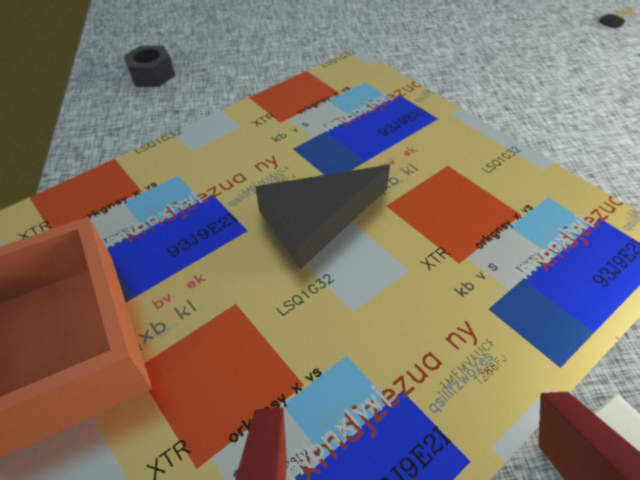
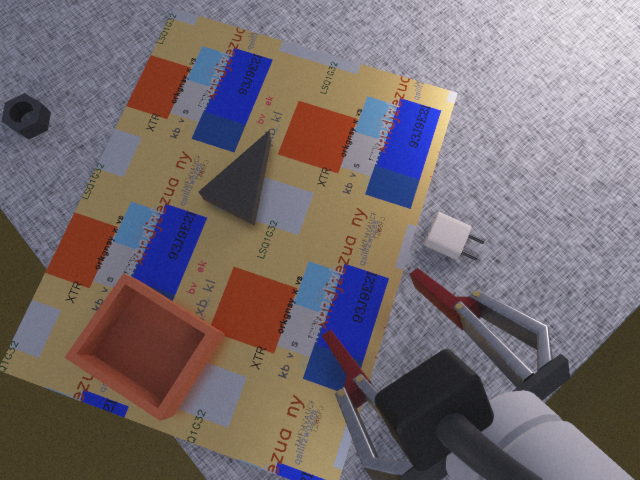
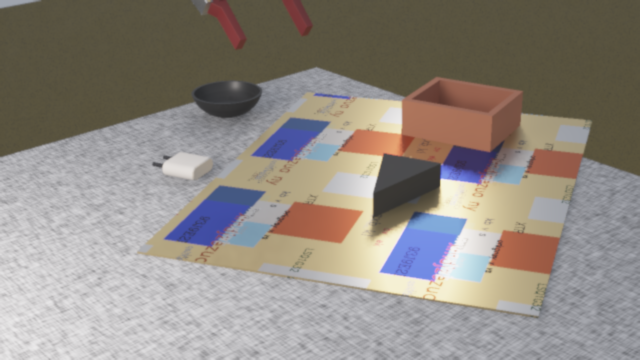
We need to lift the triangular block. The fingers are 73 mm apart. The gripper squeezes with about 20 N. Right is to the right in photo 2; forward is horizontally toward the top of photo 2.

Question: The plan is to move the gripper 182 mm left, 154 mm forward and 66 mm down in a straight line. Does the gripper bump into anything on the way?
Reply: No.
